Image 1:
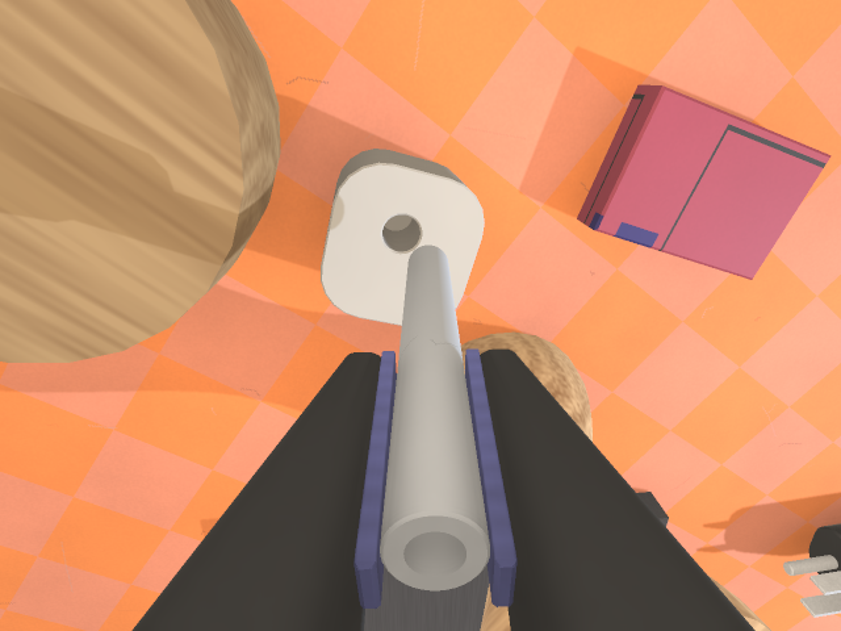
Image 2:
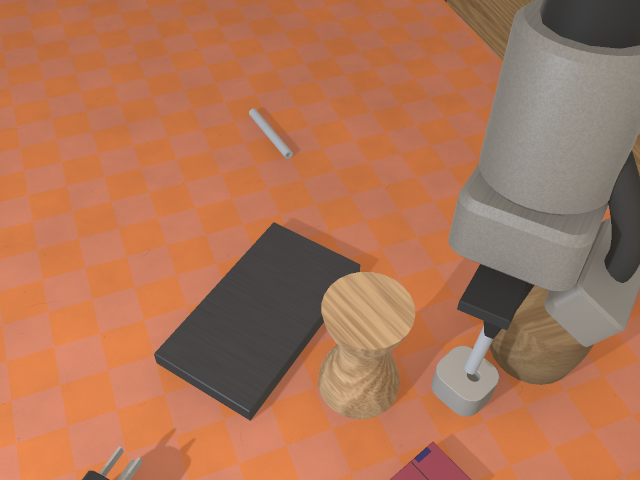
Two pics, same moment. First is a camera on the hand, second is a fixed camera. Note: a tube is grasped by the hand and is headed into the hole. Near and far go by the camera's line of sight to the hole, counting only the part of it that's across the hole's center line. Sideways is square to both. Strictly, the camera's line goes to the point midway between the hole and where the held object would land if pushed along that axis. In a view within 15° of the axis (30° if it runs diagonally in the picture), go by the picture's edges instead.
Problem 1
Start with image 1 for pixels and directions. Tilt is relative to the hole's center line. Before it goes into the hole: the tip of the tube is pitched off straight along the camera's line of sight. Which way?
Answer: Away from the lens

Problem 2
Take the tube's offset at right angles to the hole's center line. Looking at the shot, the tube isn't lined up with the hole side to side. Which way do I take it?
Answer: Left

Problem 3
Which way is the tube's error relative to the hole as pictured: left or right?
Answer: Right

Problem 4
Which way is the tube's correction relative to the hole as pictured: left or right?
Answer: Left

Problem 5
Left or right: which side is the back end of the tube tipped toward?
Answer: Left

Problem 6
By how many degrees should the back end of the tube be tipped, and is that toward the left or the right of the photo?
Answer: 6°, toward the right.

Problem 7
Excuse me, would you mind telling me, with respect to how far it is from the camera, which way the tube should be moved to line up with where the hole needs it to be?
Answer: Nearer the camera
